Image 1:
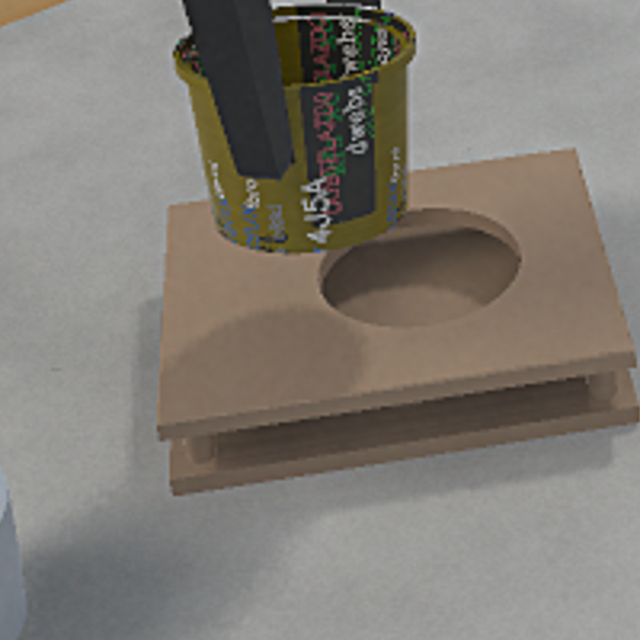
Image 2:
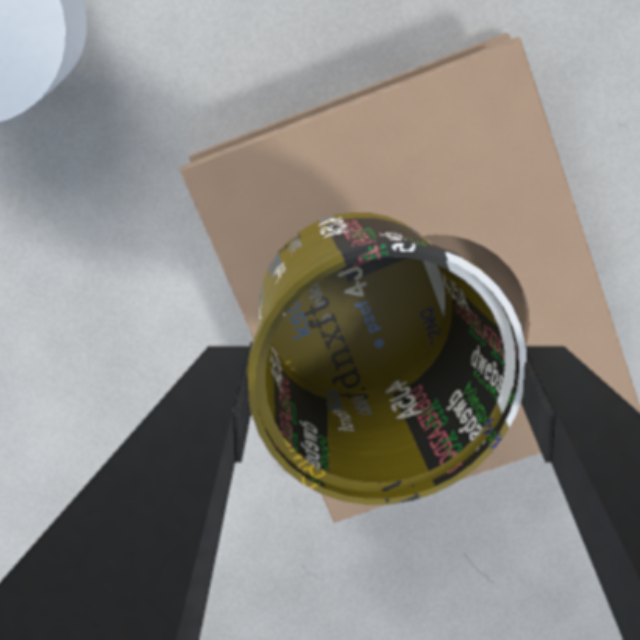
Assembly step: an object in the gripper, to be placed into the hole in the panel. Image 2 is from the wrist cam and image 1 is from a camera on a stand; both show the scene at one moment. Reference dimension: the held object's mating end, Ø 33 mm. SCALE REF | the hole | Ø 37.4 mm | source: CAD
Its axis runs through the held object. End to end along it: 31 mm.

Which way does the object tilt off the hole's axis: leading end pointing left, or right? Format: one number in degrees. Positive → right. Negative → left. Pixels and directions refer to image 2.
-8.1
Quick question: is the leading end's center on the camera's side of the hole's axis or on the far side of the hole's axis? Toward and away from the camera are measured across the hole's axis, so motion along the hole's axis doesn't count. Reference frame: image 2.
camera's side
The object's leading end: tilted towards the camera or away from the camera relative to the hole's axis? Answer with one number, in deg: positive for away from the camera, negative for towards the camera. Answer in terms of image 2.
-1.9
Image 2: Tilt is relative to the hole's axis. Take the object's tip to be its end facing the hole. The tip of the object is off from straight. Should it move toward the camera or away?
away
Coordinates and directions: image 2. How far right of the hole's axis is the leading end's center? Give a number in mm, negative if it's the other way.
-13.6
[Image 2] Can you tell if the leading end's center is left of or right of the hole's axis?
left
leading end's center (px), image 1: [311, 209]
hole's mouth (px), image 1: [419, 265]
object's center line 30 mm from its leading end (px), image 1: [295, 46]
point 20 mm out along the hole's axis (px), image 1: [406, 173]
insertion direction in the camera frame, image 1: [0.06, 0.85, 0.52]
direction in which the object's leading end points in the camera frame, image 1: [0.02, 0.92, 0.40]
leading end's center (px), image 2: [355, 305]
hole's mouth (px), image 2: [434, 326]
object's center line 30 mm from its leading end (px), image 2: [389, 378]
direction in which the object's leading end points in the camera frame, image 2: [-0.14, -0.28, 0.95]
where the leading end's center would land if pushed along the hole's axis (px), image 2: [353, 267]
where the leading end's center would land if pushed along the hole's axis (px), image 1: [329, 312]
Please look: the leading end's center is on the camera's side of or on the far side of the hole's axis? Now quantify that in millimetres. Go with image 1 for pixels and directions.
camera's side, 10.1 mm
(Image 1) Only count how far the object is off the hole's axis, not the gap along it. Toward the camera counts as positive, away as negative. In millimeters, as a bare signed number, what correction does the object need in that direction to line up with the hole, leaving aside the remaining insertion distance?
-10.1
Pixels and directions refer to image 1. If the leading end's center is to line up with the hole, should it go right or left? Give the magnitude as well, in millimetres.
right, 17.2 mm
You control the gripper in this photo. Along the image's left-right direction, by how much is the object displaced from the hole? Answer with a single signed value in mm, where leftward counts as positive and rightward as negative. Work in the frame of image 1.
+17.2 mm
